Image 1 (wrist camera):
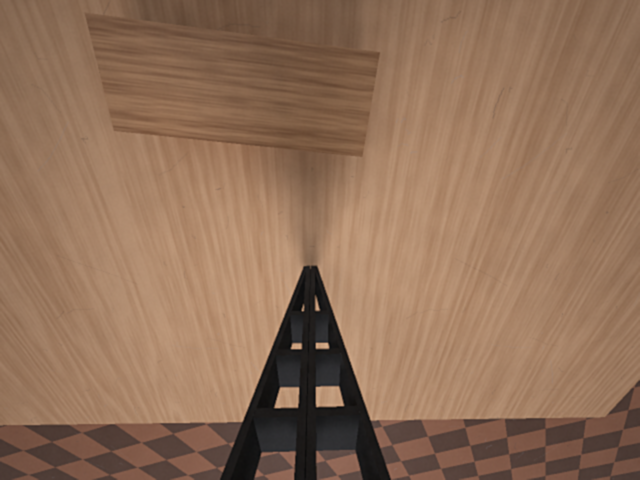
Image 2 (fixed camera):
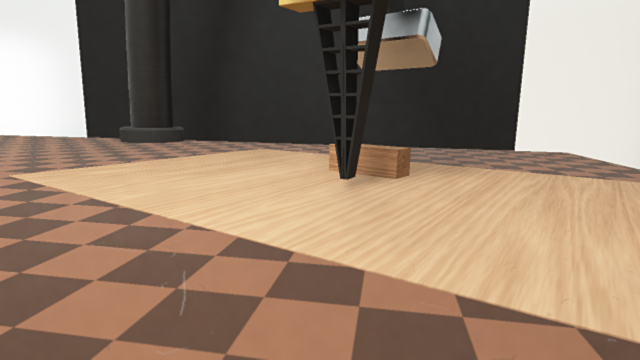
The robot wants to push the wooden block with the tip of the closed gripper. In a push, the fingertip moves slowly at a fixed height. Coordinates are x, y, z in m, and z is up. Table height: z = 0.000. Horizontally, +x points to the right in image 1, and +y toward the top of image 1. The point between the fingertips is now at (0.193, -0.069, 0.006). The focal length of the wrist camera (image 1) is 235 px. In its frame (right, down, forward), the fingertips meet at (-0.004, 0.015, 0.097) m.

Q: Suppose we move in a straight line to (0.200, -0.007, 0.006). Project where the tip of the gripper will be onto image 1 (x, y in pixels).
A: (328, 102)

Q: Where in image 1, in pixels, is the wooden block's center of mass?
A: (251, 98)

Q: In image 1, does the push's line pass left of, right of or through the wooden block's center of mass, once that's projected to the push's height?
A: Right of it

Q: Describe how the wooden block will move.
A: It slides, and turns counterclockwise by about 25° (seen from above).

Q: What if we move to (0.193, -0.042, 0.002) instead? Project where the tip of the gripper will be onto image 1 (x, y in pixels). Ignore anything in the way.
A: (309, 209)

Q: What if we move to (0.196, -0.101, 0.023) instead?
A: (317, 367)
